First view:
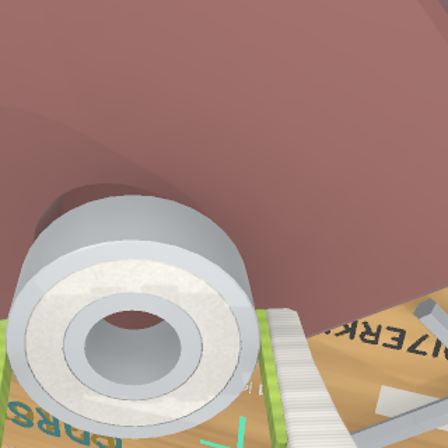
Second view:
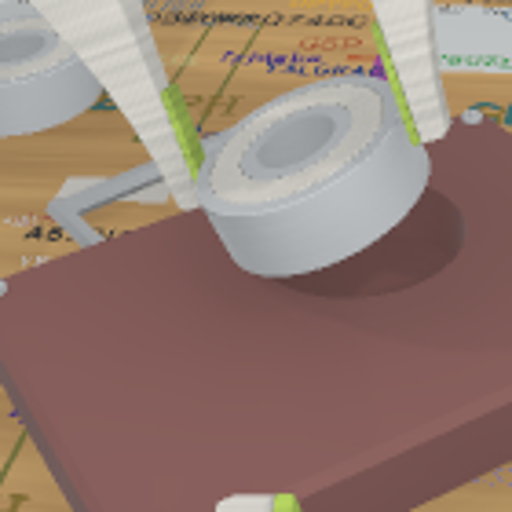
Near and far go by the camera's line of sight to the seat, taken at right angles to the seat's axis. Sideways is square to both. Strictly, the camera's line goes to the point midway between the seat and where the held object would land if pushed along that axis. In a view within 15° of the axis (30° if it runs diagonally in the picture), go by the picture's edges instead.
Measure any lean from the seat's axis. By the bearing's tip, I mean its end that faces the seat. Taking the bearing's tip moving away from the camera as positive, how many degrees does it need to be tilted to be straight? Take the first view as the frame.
-12°
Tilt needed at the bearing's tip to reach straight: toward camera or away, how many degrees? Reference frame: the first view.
Toward, 12°
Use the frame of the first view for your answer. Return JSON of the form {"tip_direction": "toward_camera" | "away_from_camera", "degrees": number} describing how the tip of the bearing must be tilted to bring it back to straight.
{"tip_direction": "toward_camera", "degrees": 12}
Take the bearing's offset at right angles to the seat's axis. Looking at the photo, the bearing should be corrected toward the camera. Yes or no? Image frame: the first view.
No
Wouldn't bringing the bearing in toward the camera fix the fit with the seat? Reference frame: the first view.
No
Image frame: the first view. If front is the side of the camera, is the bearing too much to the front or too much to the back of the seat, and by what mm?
Too much to the front, 5.4 mm.
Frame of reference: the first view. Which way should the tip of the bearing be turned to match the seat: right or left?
Right
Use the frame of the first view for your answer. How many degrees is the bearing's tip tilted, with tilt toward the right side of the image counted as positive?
-15°
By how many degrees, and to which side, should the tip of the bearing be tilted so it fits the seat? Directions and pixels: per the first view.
15° to the right
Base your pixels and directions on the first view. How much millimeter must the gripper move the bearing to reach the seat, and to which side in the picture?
3.0 mm to the left
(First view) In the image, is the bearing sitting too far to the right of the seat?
Yes
